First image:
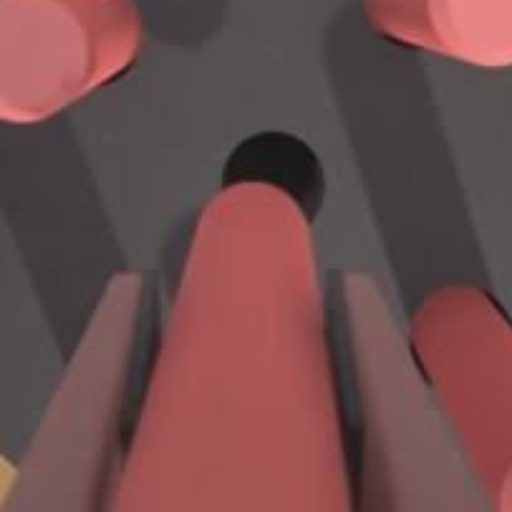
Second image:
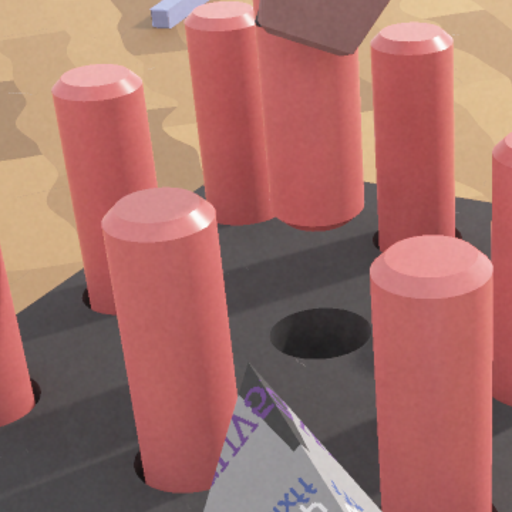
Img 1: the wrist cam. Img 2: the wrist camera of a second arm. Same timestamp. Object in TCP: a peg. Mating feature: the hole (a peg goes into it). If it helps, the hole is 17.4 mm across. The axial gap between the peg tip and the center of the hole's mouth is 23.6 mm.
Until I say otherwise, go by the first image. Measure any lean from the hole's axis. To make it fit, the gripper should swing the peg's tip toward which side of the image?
Left
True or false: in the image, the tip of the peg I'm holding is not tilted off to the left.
True
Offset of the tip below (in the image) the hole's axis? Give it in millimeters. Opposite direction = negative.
+0.5
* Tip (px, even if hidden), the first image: (253, 235)
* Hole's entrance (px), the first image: (273, 184)
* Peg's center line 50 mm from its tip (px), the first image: (235, 486)
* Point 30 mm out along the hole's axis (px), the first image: (282, 248)
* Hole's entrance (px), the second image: (320, 332)
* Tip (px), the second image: (318, 214)
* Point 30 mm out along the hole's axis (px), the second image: (308, 169)
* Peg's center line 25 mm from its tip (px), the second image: (308, 63)
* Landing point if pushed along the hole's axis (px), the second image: (327, 342)
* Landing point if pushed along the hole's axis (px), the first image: (251, 188)
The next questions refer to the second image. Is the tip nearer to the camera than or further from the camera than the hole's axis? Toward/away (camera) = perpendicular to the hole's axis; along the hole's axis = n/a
Nearer
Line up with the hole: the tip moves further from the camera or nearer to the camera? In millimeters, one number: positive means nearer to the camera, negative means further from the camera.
-3.5
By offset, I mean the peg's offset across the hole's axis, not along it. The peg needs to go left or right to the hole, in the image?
Left
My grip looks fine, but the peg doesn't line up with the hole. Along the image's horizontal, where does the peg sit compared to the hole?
To the right of it.
